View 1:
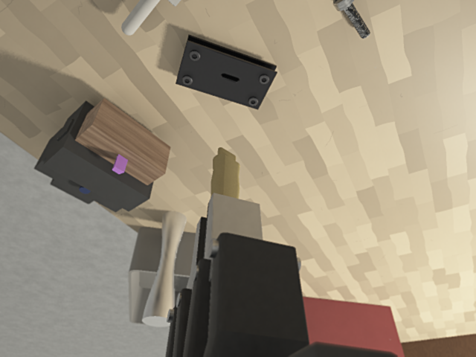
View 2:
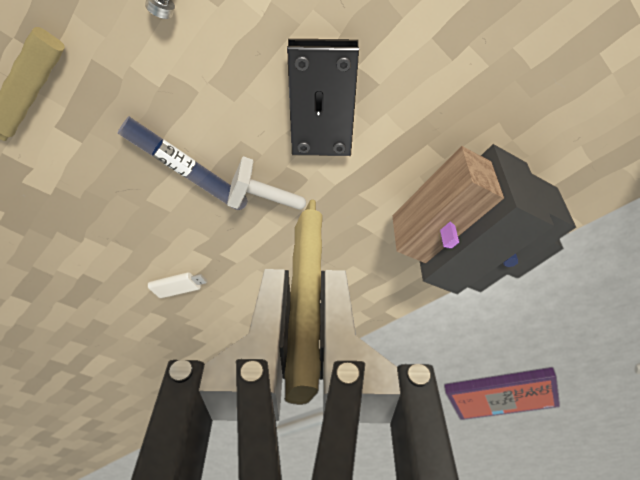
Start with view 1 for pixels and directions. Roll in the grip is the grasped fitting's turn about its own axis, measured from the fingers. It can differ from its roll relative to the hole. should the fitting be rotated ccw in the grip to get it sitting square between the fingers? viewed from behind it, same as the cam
yes
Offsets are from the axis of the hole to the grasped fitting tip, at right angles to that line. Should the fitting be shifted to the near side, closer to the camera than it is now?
No
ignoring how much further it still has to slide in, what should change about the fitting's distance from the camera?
make it farther
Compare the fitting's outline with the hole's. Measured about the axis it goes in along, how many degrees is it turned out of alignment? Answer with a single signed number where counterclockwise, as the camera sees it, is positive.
-20 degrees
